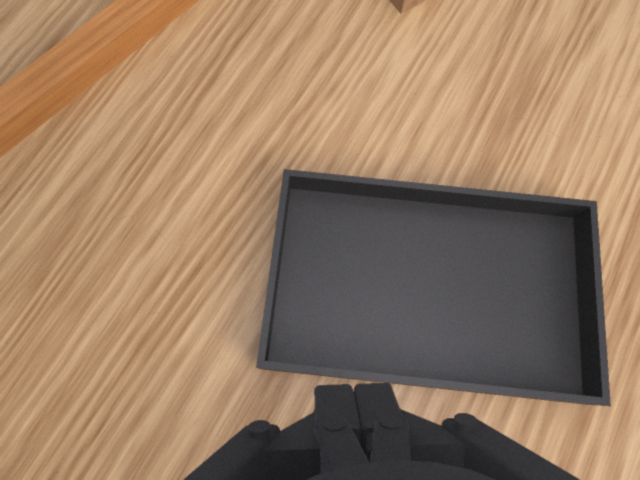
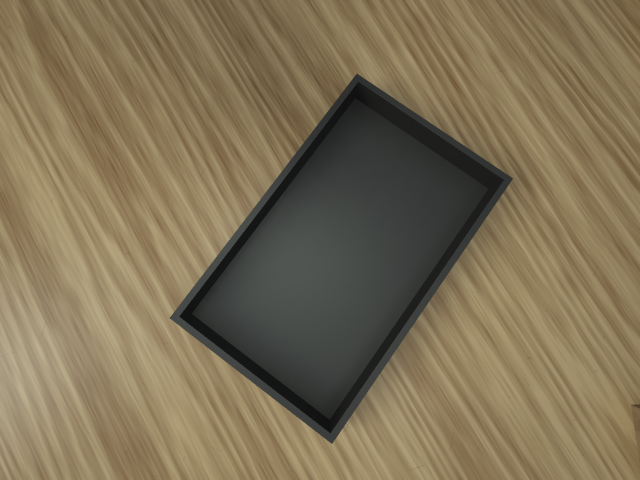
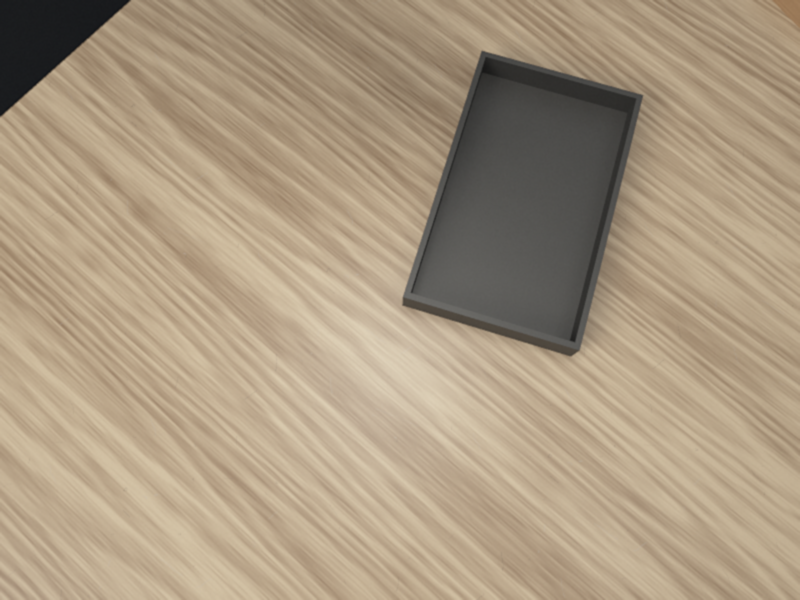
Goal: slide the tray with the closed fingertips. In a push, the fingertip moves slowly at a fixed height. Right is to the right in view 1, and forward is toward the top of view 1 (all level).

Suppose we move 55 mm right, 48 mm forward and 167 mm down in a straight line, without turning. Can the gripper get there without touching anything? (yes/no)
no
